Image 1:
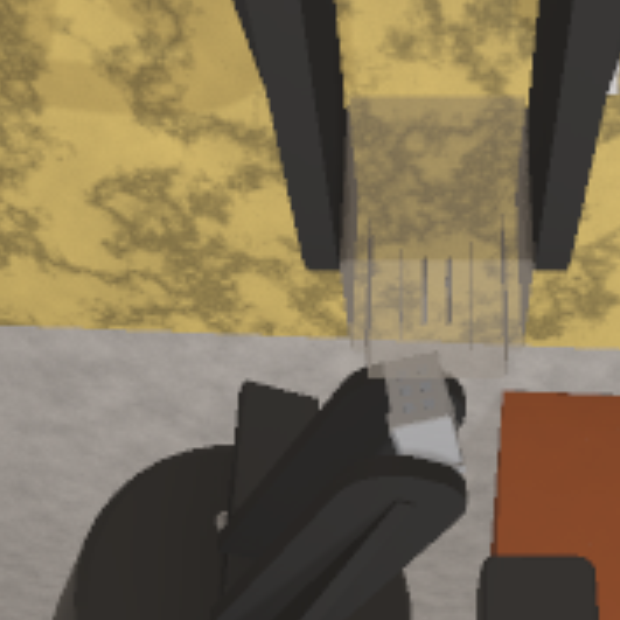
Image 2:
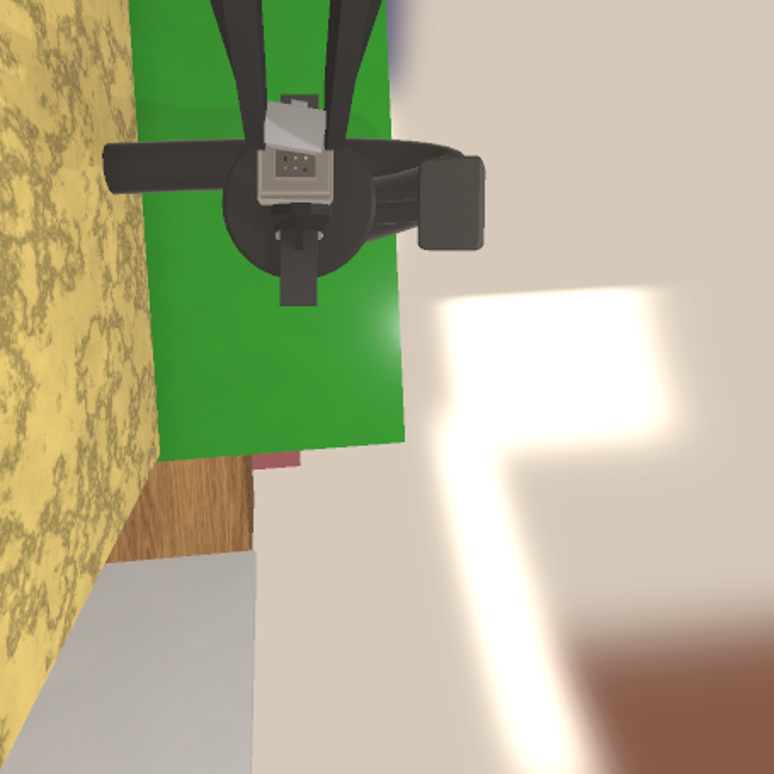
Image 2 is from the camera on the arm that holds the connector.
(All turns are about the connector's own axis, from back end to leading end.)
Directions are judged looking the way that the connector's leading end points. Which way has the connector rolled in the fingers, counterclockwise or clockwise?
Clockwise

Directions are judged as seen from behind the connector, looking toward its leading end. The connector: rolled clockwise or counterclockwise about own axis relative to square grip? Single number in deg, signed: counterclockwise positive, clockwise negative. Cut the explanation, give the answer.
-9

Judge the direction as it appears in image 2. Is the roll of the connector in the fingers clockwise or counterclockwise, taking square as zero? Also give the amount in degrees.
9° clockwise

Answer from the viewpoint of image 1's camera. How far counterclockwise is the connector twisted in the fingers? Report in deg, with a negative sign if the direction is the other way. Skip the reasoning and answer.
+9
